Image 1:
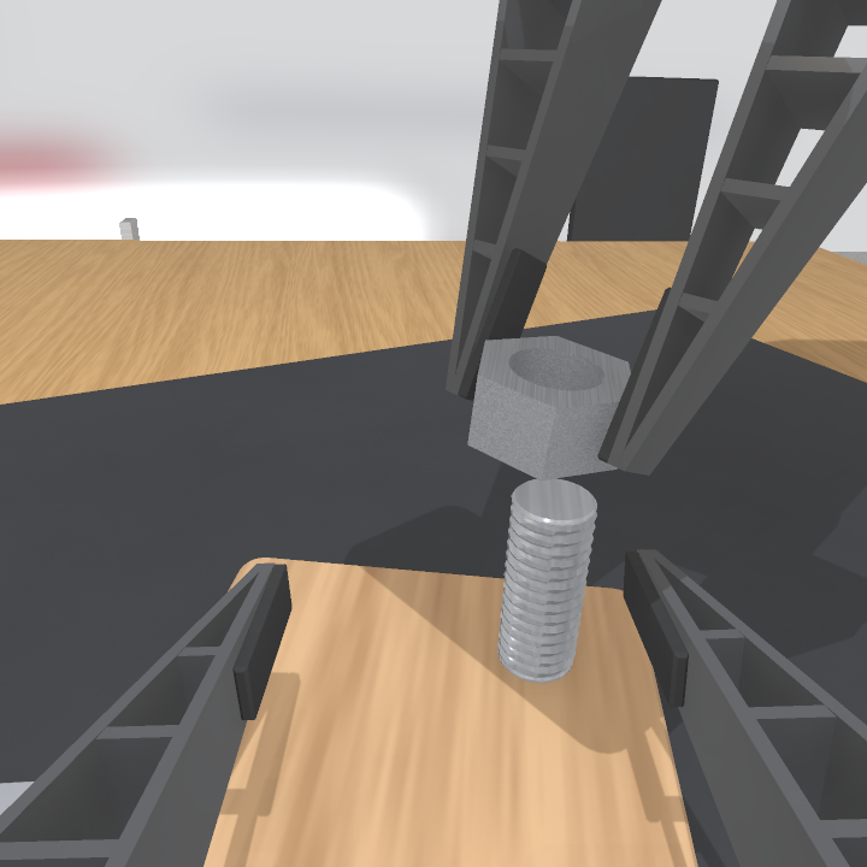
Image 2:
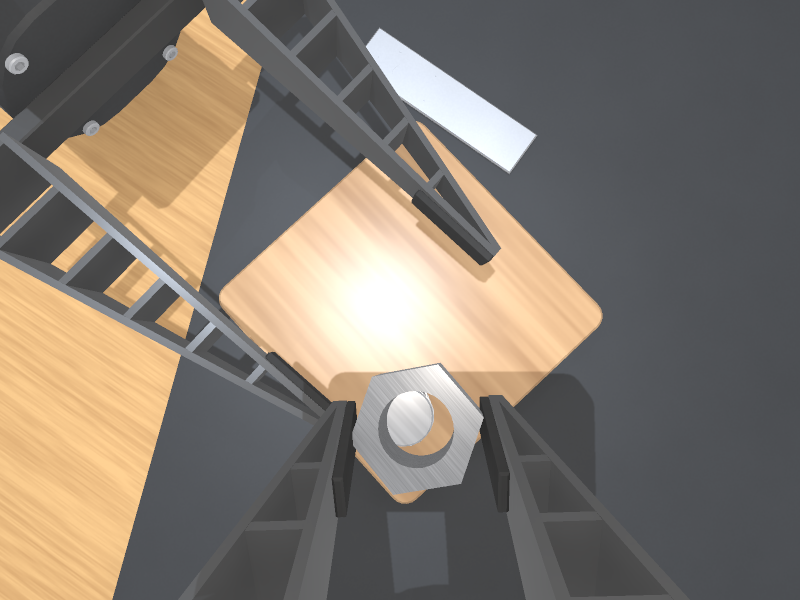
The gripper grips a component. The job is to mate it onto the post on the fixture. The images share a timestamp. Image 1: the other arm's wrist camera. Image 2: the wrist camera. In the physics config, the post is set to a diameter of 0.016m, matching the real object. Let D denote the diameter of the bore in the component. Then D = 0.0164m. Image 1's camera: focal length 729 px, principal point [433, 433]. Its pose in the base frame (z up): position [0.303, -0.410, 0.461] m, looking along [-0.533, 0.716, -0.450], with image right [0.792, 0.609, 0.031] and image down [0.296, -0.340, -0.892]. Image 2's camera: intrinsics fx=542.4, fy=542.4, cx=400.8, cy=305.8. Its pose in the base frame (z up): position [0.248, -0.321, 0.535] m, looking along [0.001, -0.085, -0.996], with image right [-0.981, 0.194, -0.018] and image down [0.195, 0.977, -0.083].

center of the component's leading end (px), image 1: [542, 436]
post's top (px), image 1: [554, 498]
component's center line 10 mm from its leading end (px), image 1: [552, 387]
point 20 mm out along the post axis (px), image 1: [567, 398]
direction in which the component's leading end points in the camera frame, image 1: [-0.10, 0.86, 0.50]
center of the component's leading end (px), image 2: [420, 420]
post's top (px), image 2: [404, 416]
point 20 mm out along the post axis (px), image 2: [402, 427]
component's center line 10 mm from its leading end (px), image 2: [417, 426]
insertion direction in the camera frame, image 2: [0.02, 0.08, 1.00]
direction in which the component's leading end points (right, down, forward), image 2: [0.11, 0.07, 0.99]
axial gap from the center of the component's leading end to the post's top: 11 mm
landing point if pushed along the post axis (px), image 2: [419, 415]
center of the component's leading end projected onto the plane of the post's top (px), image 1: [536, 489]
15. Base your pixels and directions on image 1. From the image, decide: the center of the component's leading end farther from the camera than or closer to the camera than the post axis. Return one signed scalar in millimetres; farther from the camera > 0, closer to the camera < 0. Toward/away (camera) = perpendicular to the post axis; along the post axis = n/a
+2
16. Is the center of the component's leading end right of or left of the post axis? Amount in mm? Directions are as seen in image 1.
left, 3 mm
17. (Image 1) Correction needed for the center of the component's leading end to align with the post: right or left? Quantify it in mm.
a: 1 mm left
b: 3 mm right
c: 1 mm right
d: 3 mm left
b
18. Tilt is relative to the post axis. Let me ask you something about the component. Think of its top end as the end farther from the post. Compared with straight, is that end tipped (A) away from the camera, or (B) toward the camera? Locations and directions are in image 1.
B
